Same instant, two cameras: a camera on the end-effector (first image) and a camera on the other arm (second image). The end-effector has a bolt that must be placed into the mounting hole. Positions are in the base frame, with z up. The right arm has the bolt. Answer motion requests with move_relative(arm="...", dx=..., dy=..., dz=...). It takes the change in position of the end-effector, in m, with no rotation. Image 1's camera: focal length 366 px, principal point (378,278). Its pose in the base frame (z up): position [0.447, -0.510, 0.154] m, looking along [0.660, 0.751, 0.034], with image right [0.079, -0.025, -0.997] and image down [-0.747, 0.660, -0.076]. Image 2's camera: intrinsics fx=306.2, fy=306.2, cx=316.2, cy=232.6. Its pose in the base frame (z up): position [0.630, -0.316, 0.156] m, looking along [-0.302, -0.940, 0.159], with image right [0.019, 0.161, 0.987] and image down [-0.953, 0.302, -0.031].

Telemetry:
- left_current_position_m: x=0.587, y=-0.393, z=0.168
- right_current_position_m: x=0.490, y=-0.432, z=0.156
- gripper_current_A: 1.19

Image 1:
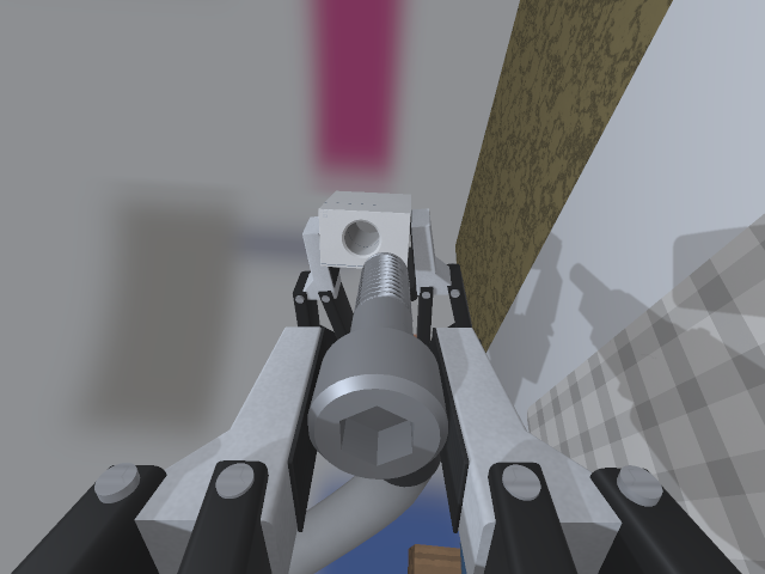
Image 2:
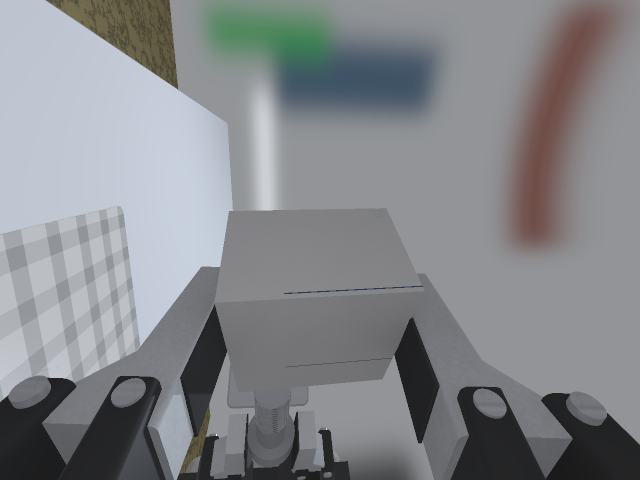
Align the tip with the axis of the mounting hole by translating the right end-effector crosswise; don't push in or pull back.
move_relative(arm="right", dx=-0.001, dy=0.004, dz=0.013)
